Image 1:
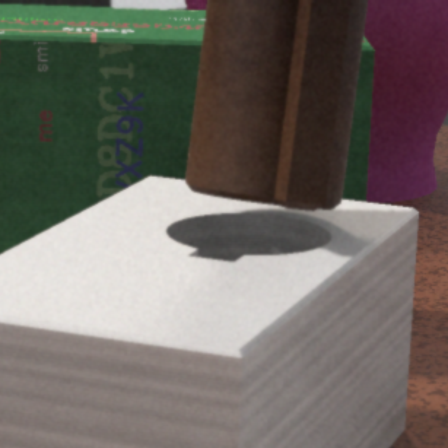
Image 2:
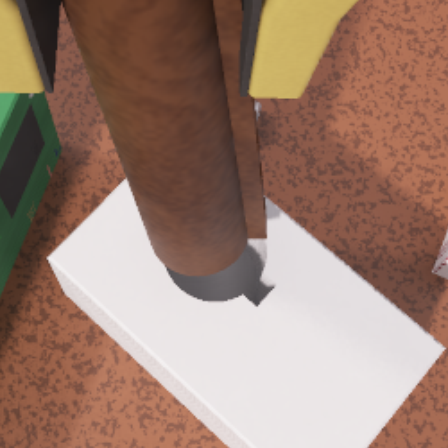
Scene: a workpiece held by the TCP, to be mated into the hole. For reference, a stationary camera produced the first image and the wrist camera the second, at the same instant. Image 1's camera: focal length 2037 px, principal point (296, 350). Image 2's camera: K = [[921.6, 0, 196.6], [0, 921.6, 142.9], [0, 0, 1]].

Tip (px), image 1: (262, 199)
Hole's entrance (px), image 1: (248, 233)
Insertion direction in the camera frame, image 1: [-0.04, 0.95, 0.31]
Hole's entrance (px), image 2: (214, 250)
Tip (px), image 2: (199, 230)
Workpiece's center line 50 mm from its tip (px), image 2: (163, 86)
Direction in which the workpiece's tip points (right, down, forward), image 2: [0.11, 0.51, 0.85]
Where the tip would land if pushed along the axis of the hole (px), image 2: (199, 235)
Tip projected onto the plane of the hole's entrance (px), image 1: (261, 226)
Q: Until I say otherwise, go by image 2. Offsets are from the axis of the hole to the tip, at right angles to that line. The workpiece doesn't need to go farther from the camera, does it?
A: No, it doesn't.
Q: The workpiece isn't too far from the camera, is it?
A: Yes, it is.
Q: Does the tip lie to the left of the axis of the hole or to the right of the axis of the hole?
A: Left
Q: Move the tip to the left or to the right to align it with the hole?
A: Right
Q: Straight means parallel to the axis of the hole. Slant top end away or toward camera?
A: toward
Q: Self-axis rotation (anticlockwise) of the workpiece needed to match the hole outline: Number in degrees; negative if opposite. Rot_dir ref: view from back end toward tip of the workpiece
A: -41
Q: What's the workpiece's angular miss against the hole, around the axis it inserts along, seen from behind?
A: 41 degrees counterclockwise
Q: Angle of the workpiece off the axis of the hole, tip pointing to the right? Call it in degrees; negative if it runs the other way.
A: 8
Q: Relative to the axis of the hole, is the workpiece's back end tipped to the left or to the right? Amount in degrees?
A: Left, 8 deg
